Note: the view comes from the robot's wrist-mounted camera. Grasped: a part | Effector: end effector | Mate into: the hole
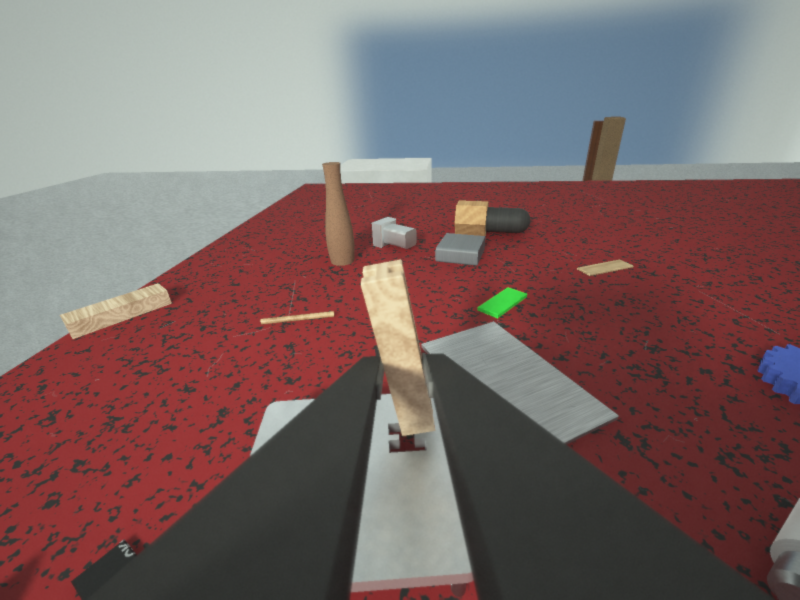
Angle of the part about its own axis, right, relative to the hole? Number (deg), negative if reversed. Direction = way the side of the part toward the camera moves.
-2
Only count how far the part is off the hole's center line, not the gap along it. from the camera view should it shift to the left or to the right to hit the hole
to the left
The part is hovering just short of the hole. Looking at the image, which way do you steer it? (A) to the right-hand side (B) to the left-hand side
B
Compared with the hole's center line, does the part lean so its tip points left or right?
right
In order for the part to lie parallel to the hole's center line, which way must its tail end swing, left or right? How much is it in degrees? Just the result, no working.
right, 9°
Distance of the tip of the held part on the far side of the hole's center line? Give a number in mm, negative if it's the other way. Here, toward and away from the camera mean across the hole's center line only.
2.4
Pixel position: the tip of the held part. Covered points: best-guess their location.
[418, 421]
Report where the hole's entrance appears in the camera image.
[406, 436]
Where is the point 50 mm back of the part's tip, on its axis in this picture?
[393, 320]
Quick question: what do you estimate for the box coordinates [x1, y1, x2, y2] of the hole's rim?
[388, 421, 426, 452]
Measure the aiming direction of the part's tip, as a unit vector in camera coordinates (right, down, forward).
[0.19, 0.86, 0.48]
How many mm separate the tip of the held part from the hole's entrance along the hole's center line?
6.0 mm
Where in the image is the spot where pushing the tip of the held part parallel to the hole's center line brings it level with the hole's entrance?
[418, 431]
